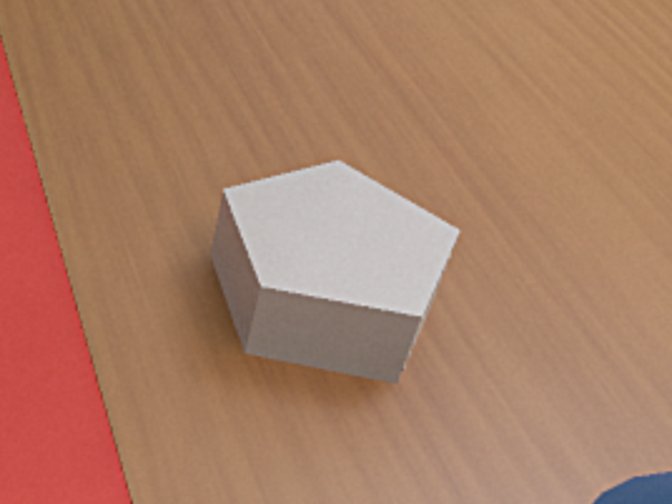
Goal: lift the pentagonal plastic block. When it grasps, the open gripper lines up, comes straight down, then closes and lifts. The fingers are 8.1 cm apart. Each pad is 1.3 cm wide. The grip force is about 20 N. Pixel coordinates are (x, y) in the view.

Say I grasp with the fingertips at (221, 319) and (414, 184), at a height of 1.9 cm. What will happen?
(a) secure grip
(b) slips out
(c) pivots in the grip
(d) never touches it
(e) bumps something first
a
